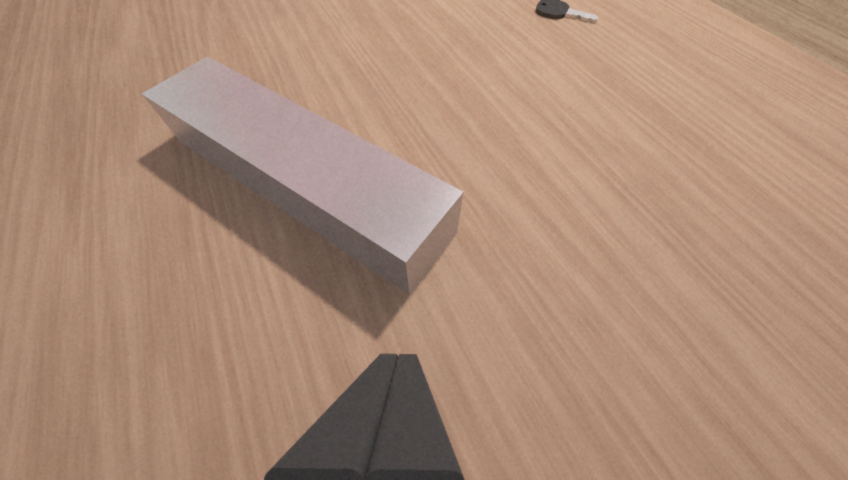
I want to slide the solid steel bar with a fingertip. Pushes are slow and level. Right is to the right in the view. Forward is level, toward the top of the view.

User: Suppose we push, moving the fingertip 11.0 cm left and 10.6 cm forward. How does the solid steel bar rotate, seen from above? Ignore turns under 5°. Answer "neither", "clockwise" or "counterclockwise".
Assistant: neither

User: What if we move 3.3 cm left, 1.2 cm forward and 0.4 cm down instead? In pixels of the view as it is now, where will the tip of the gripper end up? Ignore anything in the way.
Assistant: (314, 330)
